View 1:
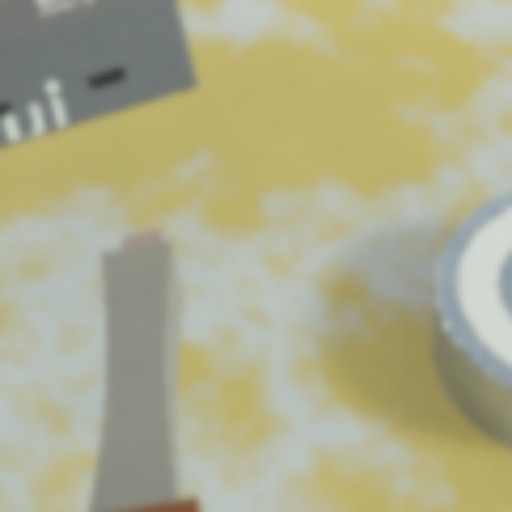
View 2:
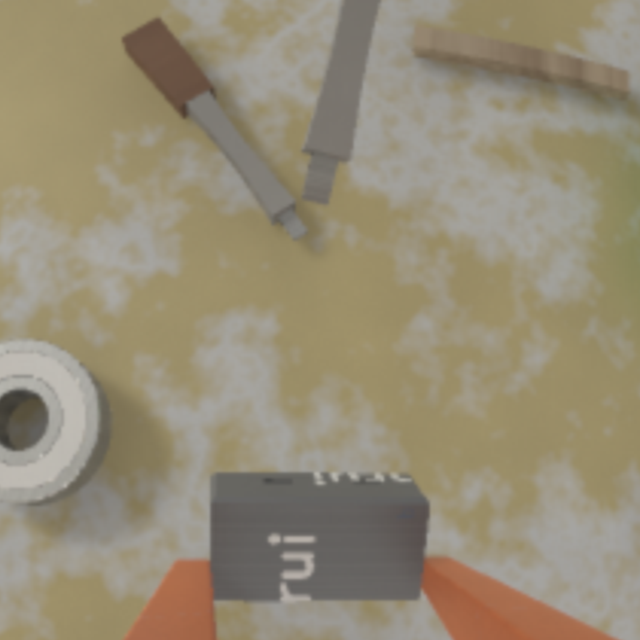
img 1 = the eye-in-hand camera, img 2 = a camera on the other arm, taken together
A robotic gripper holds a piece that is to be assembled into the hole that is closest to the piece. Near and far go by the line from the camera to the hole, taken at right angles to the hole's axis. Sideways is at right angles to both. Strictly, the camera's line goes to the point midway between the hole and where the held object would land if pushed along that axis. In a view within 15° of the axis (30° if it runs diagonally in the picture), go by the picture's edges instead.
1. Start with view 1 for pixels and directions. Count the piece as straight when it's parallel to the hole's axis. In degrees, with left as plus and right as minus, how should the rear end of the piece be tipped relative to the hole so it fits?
-12°
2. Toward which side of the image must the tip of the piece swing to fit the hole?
Left
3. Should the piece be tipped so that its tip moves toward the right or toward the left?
Its tip should move toward the left.
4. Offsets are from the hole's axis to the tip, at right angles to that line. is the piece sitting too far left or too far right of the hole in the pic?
too far left
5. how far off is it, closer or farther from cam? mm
closer, 2 mm
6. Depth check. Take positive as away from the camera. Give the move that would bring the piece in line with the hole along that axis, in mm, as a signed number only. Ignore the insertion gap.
+2
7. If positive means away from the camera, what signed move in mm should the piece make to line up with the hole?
+2 mm
